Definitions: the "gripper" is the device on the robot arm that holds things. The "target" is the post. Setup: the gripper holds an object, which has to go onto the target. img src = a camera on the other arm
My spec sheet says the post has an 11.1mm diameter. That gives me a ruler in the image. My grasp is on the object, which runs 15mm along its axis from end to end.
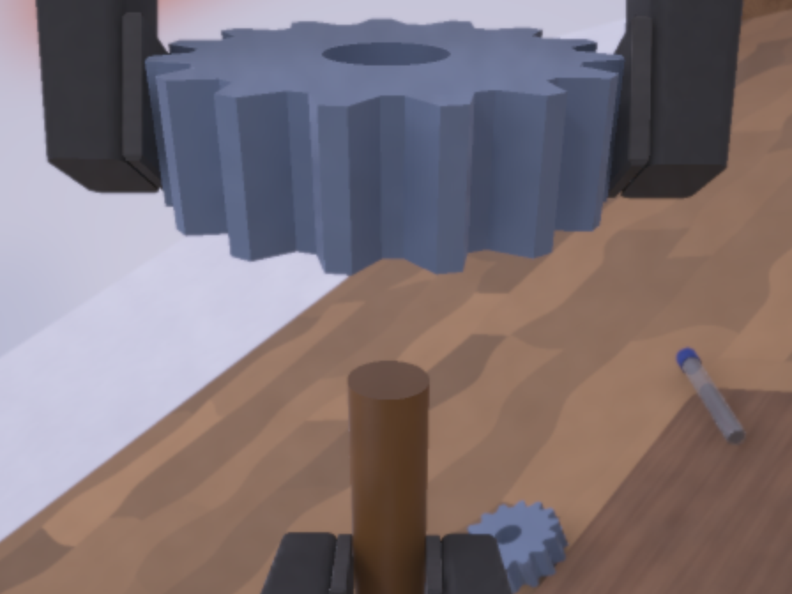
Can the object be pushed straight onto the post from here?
Yes. It's lined up and straight, so push it straight on.
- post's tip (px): [388, 379]
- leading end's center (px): [387, 193]
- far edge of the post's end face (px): [388, 360]
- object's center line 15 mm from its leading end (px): [386, 57]
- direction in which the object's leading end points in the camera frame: [0.00, 0.84, 0.55]
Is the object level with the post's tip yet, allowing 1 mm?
no
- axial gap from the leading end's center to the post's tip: 25 mm
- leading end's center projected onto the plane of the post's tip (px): [388, 381]
